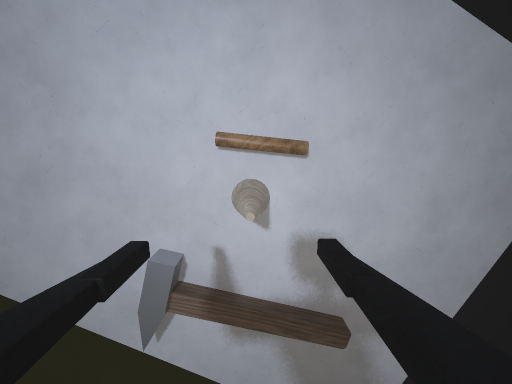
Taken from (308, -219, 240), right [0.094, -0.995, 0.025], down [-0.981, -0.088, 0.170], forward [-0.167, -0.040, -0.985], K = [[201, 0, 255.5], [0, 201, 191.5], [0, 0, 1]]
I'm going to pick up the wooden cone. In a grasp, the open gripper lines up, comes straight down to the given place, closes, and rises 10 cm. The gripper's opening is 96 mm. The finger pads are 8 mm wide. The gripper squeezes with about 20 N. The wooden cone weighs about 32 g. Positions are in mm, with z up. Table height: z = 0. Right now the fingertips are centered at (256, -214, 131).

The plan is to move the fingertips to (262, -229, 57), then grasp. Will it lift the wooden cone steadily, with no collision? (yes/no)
yes

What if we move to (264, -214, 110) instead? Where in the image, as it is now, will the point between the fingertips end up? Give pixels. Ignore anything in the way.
(237, 221)

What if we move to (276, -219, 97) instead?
(247, 202)

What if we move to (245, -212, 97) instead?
(234, 241)

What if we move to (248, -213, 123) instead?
(232, 253)
